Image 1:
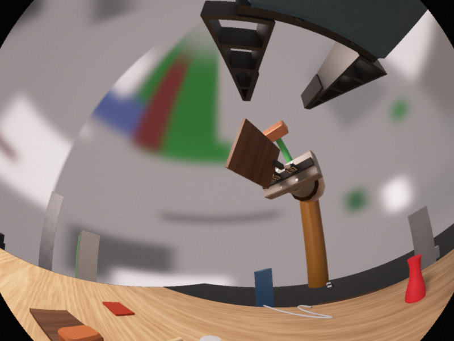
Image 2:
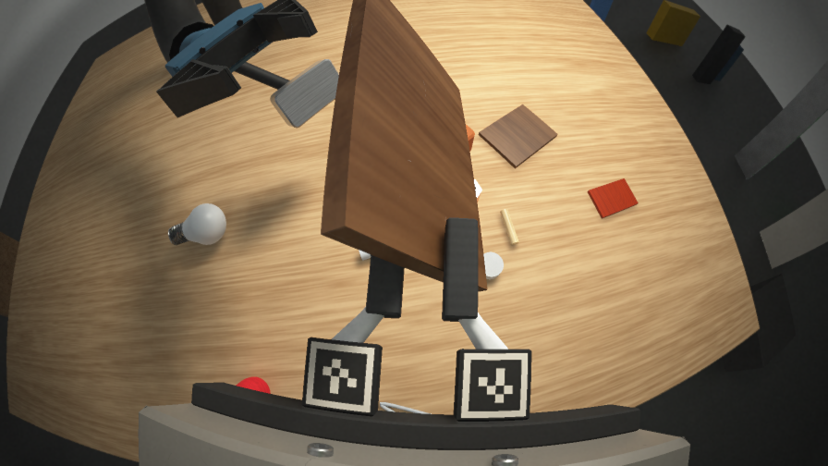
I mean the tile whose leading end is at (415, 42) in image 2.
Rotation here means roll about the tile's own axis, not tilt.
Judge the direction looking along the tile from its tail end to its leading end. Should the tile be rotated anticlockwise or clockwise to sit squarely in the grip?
clockwise
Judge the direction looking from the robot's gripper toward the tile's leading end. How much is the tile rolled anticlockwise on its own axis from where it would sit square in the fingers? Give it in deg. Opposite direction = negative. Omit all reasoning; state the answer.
31
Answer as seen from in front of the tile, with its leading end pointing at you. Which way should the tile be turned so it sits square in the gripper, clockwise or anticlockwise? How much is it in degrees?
31° anticlockwise
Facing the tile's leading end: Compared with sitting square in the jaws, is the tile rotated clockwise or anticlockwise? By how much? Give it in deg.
31° clockwise
